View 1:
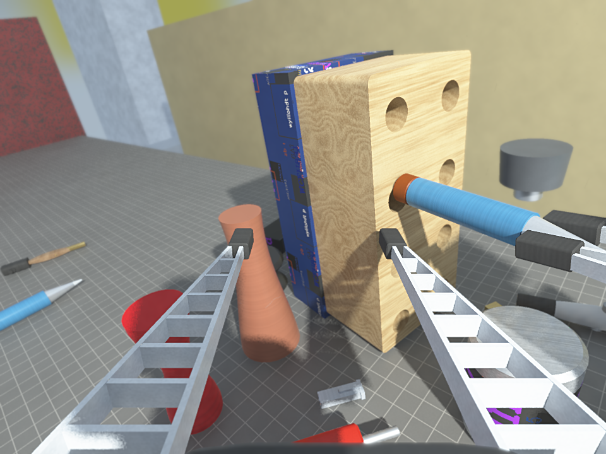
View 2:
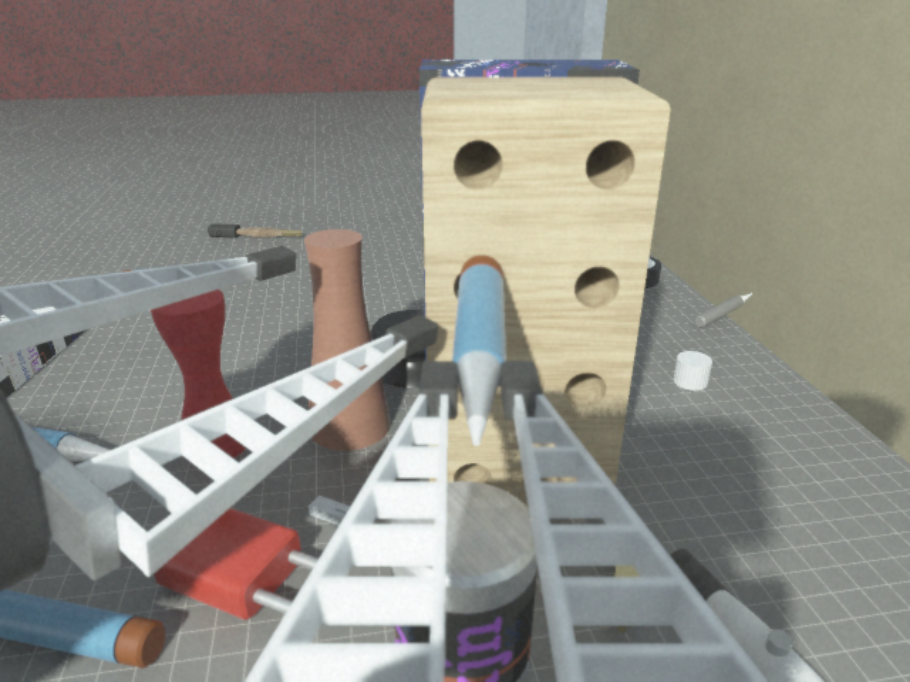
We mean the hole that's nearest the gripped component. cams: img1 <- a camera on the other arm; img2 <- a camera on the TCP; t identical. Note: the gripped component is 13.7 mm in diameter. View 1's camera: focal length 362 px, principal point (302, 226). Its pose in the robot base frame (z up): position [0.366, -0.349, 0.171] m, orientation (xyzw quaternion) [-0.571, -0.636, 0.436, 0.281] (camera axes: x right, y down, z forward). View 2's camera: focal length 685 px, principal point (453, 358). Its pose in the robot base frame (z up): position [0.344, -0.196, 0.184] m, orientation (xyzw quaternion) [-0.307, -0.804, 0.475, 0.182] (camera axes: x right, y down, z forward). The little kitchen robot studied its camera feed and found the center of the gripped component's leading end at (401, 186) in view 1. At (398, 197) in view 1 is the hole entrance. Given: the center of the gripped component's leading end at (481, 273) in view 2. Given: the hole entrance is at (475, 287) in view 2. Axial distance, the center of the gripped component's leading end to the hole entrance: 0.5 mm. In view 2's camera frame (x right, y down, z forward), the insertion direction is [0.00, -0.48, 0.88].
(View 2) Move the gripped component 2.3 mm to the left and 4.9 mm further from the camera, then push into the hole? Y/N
No. Swing the gripped component's back end 3° to the right, pivoting on its leading end. Then make that move, and slide it straight in.

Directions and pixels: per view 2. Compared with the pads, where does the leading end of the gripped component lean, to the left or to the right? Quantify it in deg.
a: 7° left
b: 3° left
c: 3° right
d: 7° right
c
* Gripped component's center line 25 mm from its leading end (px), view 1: (446, 202)
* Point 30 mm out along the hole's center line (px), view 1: (455, 214)
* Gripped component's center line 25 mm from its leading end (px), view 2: (480, 308)
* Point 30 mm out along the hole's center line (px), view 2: (479, 328)
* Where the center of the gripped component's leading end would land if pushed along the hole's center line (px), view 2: (481, 272)
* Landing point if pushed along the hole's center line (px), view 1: (400, 186)

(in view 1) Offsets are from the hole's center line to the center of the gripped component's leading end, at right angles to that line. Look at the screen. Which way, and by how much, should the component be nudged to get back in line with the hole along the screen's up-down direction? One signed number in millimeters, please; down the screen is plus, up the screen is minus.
+5.3 mm

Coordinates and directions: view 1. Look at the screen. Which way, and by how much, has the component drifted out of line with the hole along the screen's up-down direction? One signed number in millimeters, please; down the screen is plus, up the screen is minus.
-5.3 mm

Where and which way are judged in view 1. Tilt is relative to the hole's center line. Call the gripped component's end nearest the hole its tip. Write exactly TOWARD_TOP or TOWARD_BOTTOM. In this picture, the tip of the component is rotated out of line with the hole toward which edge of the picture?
TOWARD_TOP

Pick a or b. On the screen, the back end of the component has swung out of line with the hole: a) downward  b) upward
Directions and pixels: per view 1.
a
